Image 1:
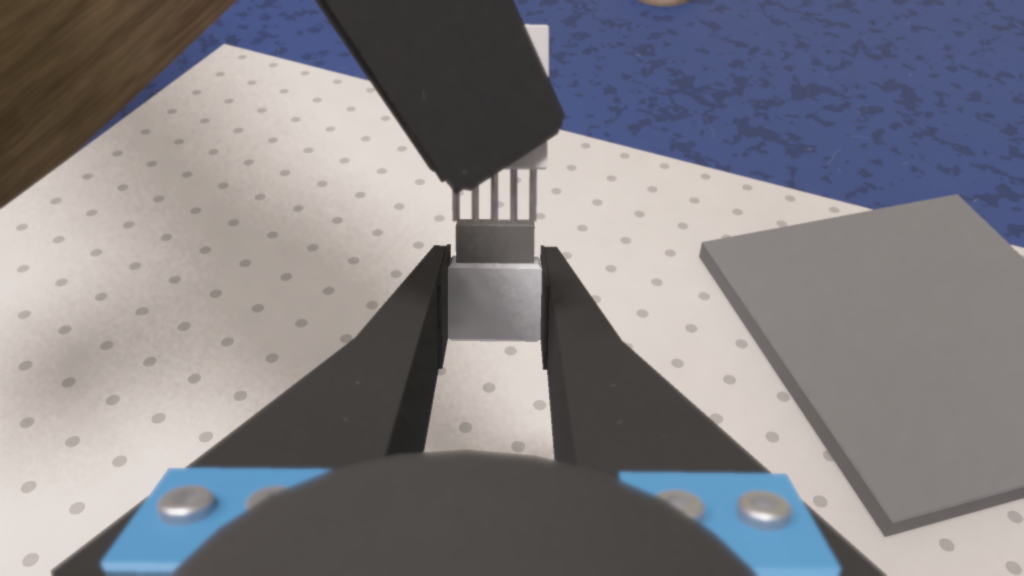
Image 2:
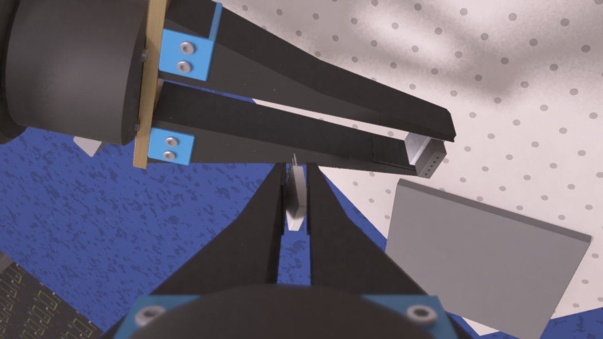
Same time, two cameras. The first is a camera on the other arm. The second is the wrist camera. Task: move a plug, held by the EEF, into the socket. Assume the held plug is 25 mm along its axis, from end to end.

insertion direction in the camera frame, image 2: [-0.03, -0.74, 0.68]
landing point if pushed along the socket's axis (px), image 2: (289, 140)
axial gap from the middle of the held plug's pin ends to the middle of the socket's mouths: 12.1 mm
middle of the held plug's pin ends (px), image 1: (494, 221)
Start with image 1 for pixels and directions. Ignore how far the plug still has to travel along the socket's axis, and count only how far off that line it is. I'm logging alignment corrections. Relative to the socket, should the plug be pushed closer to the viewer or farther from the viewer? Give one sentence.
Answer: It should be pushed farther from the viewer.
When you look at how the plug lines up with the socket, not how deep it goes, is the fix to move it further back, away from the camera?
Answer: Yes
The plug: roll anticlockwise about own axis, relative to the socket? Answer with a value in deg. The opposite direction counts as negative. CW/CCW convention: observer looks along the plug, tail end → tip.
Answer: 1.0
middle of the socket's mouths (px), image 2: (432, 166)
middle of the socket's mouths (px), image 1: (495, 221)
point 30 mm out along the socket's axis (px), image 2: (448, 225)
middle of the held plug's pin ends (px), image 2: (290, 164)
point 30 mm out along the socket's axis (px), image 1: (496, 66)
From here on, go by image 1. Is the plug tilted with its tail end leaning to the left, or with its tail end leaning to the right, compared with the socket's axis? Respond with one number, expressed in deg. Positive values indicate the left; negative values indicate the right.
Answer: 0.4
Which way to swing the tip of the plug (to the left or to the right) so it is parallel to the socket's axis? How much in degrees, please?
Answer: left, 0.4°
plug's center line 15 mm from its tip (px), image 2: (295, 195)
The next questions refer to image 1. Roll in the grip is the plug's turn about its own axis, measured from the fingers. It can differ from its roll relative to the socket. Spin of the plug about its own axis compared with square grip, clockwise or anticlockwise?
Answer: clockwise
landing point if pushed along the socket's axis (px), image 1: (493, 308)
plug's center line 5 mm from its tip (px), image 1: (494, 183)
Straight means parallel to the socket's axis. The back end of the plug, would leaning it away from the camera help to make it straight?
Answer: No
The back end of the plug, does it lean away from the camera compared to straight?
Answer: Yes
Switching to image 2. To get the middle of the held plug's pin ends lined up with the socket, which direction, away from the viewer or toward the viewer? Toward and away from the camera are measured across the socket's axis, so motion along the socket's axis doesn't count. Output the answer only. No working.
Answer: away
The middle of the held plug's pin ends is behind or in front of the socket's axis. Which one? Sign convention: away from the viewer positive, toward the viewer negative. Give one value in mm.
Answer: -26.6
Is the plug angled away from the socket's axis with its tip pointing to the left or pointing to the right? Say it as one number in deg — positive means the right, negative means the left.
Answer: -5.3
